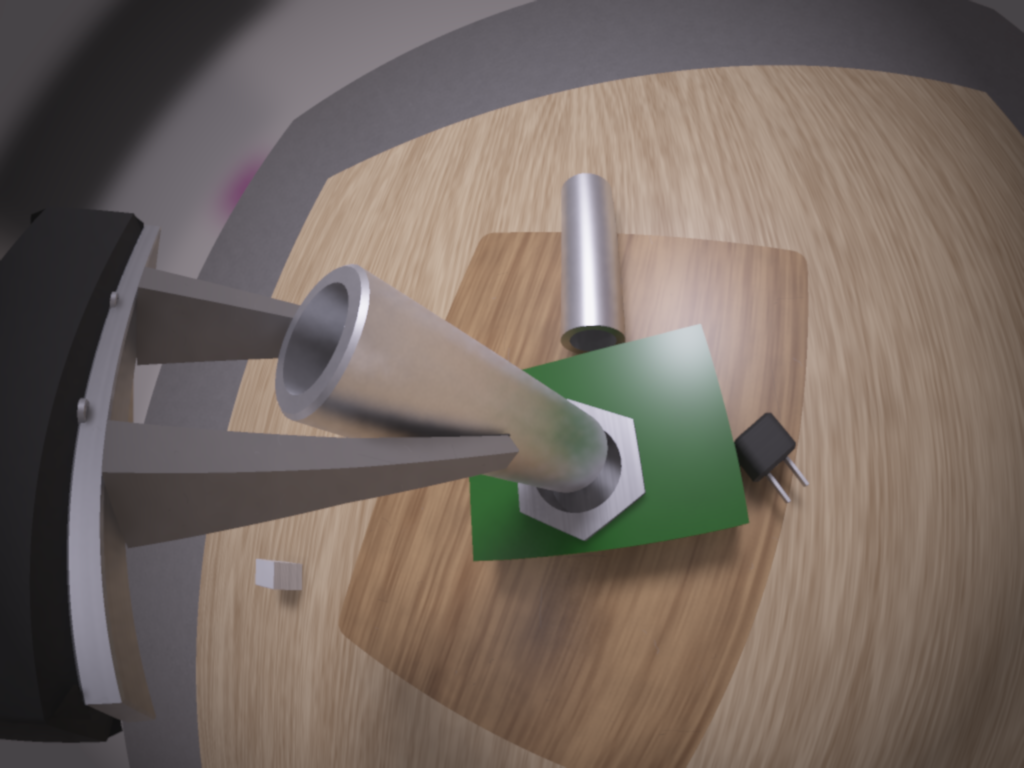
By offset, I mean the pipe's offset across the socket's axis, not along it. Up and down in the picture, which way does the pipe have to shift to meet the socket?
Down
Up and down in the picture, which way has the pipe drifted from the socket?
Up
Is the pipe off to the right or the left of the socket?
It's off to the left.
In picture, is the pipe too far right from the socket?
No
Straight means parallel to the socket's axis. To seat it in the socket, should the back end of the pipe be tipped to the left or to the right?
right
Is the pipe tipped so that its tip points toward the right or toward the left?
Its tip points toward the right.
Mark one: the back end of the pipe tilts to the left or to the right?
left
